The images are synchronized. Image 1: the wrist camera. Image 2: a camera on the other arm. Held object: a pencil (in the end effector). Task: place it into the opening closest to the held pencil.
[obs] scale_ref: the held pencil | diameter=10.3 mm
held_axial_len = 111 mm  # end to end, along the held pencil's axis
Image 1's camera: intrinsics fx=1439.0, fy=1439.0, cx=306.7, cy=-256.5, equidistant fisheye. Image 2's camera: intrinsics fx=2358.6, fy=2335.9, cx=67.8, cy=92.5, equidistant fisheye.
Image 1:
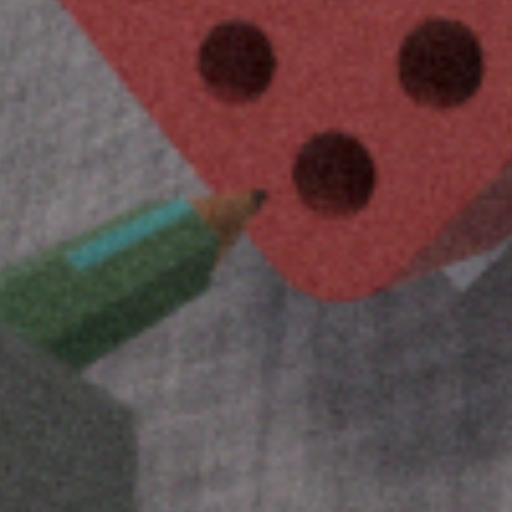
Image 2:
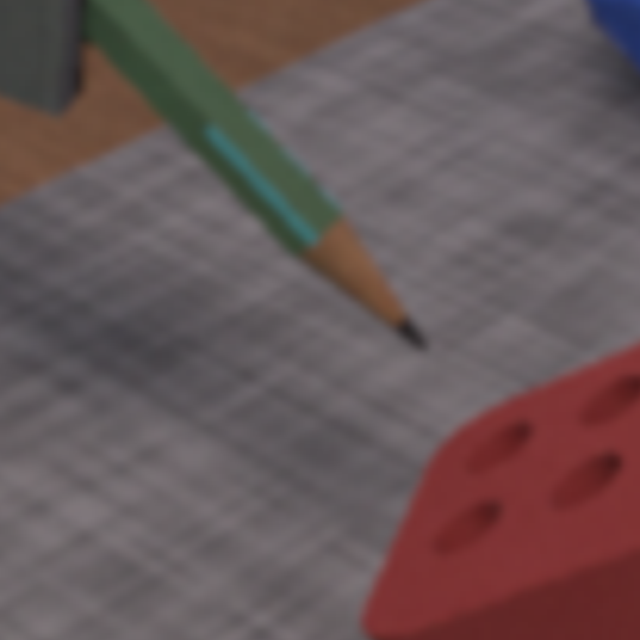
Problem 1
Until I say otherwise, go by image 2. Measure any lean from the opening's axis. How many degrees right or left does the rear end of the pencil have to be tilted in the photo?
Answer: 7° right.
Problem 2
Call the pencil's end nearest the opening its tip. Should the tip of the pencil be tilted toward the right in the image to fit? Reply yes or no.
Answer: no
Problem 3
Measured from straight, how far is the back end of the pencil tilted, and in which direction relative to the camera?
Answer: 7°, away from the camera
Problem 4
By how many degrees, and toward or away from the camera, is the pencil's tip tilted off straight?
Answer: 7 degrees, toward the camera.
